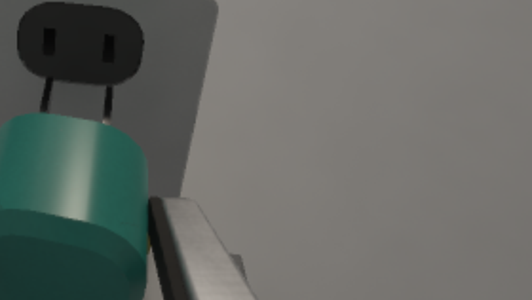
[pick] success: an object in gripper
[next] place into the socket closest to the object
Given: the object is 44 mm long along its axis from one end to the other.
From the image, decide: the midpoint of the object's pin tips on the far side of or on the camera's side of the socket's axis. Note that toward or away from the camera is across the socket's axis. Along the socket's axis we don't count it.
Far side
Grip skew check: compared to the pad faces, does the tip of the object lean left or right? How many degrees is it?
Right, 13.0 degrees
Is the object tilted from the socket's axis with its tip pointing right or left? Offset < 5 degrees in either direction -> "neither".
neither
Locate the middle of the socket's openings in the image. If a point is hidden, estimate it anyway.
(79, 45)
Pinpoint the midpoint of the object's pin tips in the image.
(78, 91)
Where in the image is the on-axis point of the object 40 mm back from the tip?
(54, 260)
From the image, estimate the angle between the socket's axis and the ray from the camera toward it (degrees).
38.0 degrees
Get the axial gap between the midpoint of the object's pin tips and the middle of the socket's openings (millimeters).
2.7 mm
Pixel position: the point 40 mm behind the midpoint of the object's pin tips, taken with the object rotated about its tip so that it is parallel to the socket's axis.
(67, 262)
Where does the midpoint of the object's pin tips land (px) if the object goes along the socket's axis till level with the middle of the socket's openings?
(79, 83)
